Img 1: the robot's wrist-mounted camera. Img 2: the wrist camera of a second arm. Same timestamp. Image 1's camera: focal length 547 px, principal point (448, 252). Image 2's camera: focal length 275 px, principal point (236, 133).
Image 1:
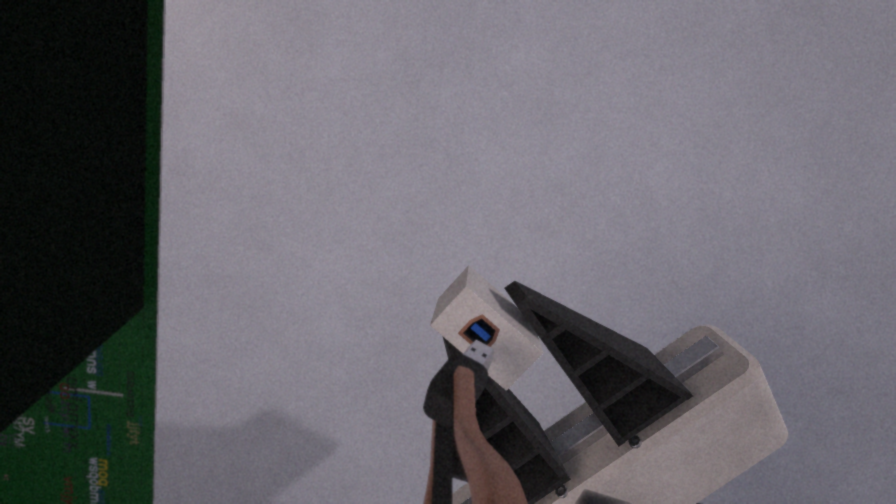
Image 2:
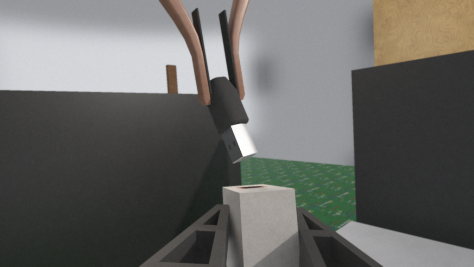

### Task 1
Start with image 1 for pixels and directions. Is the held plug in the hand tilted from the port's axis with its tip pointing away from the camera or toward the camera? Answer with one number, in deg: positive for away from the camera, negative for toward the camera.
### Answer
-7
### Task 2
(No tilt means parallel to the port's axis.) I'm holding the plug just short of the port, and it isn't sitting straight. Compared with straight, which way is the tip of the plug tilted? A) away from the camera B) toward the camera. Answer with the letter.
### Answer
B
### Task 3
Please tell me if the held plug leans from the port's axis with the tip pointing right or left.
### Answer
right
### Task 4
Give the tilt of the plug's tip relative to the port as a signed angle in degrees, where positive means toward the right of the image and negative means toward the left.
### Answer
+18°
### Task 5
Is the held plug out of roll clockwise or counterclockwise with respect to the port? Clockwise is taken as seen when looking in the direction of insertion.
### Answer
counterclockwise
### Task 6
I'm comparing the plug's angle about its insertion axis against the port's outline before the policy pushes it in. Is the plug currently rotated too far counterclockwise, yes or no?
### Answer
Yes.
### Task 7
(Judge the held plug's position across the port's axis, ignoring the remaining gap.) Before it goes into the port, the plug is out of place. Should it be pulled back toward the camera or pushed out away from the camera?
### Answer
Pulled back
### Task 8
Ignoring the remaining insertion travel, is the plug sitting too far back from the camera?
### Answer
Yes.
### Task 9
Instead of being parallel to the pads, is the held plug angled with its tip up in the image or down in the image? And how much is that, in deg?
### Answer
2° up
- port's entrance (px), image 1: (480, 333)
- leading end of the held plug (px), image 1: (480, 353)
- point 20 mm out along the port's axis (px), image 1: (480, 356)
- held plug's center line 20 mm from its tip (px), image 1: (456, 387)
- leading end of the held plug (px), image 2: (246, 157)
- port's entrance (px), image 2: (252, 187)
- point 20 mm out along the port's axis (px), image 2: (248, 132)
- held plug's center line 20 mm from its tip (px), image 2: (226, 108)
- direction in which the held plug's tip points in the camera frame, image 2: [0.37, 0.91, -0.22]
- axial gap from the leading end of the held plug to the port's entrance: 11 mm
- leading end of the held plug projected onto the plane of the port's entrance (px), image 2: (247, 188)
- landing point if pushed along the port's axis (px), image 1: (480, 341)
